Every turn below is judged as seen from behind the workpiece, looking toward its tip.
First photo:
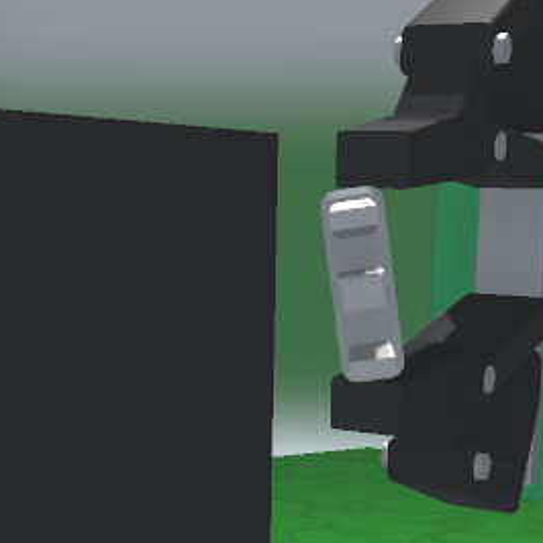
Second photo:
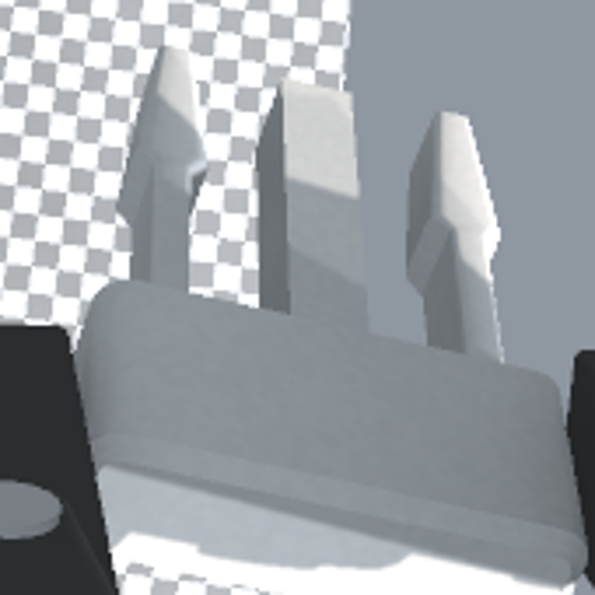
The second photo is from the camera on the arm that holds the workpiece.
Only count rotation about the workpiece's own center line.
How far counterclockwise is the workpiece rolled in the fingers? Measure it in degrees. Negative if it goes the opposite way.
-8.8
